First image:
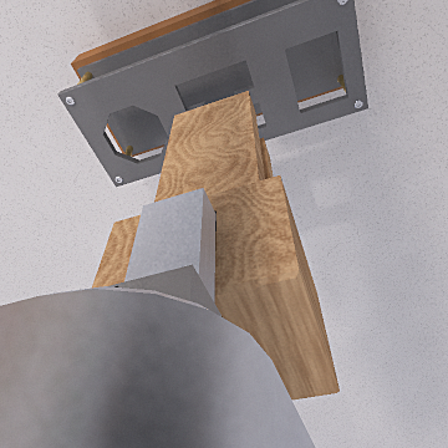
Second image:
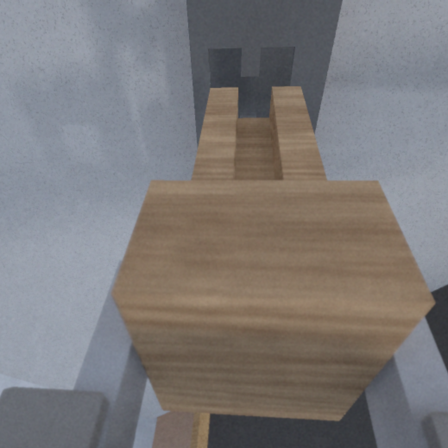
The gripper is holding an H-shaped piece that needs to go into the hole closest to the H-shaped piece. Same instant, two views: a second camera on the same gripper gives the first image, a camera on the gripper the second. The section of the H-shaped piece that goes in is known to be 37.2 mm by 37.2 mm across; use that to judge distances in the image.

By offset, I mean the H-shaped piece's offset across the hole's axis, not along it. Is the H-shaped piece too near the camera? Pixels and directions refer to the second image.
No
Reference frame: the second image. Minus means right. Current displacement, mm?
-1.8 mm
